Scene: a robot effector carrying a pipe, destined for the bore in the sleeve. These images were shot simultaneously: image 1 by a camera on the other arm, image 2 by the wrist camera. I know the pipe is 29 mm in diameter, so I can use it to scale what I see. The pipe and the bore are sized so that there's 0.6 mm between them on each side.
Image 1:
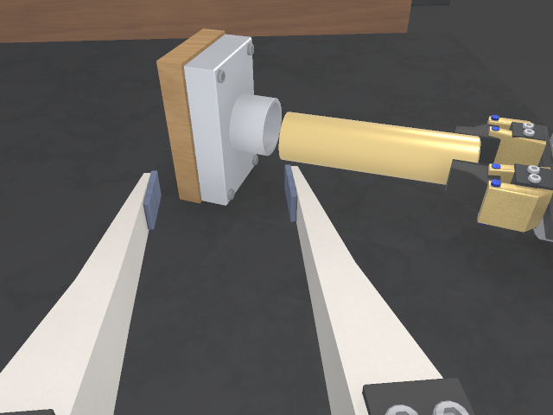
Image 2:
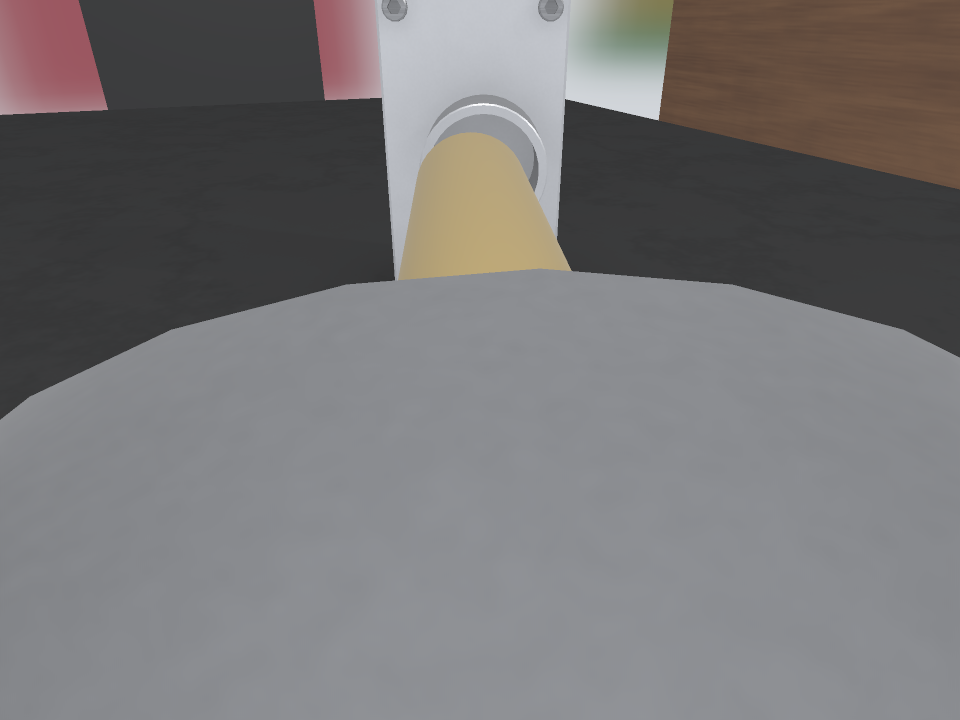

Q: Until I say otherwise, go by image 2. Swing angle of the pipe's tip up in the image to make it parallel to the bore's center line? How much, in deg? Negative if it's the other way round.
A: 0
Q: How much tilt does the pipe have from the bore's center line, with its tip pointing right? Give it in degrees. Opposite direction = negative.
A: -3
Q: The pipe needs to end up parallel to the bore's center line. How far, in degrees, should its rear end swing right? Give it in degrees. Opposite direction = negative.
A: -3
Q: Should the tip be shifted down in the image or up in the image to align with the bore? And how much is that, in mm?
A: 2.5 mm up
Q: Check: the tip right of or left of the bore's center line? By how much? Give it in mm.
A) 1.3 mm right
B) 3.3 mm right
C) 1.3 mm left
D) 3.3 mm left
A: D
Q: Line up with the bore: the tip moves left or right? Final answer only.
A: Right
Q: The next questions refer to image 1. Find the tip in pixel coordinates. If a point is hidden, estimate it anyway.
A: (285, 135)
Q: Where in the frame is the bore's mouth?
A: (272, 127)
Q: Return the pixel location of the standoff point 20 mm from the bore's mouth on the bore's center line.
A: (303, 132)
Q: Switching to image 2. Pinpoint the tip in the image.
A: (471, 190)
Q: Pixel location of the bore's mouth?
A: (483, 172)
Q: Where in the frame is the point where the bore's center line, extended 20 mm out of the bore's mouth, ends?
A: (483, 190)
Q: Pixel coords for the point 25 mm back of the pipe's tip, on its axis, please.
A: (474, 217)
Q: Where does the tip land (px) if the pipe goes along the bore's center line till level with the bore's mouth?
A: (471, 181)
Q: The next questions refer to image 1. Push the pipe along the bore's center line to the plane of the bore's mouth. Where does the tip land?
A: (270, 133)
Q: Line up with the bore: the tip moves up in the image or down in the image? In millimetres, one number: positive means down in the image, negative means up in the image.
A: -3.8
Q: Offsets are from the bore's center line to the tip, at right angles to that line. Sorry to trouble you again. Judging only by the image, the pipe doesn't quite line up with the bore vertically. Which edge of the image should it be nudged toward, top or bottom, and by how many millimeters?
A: Top, 3.8 mm
